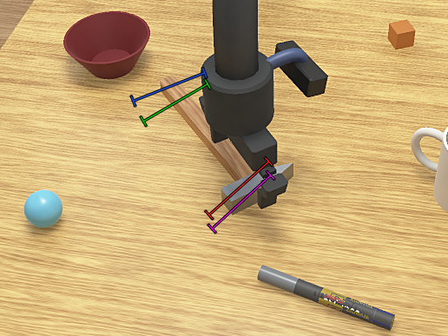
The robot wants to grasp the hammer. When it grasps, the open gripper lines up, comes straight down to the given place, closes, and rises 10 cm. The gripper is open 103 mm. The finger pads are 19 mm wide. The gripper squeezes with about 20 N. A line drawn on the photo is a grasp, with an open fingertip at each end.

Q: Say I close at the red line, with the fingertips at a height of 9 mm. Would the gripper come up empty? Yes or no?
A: No
